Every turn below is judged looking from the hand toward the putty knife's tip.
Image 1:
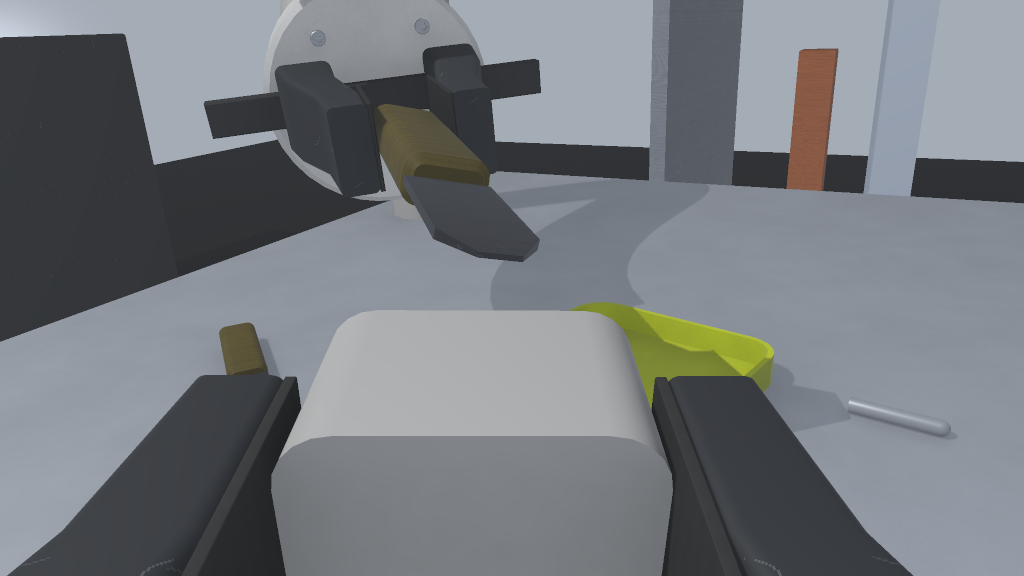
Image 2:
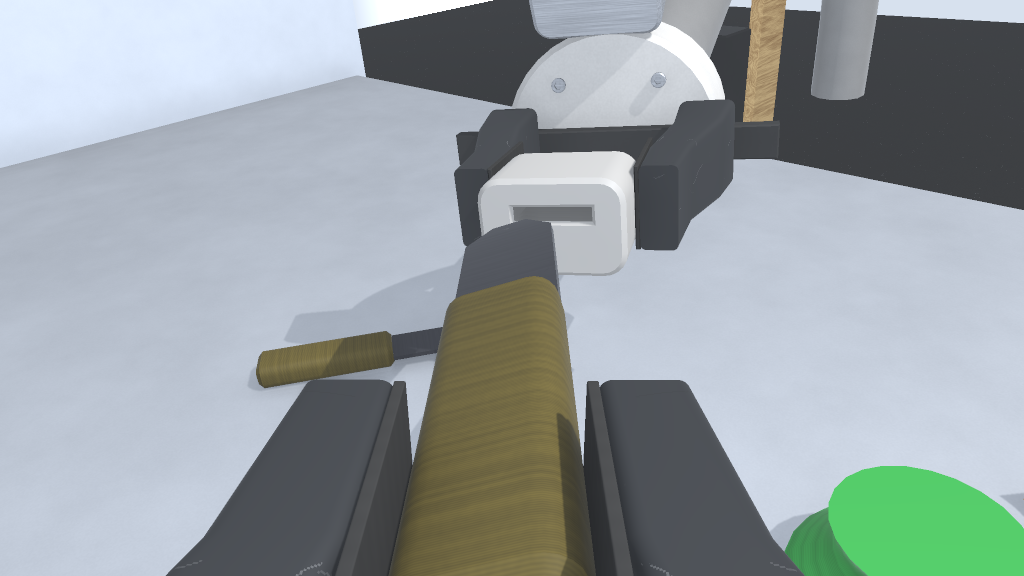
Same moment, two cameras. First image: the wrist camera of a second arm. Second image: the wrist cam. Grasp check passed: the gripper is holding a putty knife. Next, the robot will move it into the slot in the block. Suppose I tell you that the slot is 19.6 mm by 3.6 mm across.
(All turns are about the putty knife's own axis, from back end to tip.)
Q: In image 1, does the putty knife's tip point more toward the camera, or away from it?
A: Toward
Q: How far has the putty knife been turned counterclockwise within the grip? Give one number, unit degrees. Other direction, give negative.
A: 17
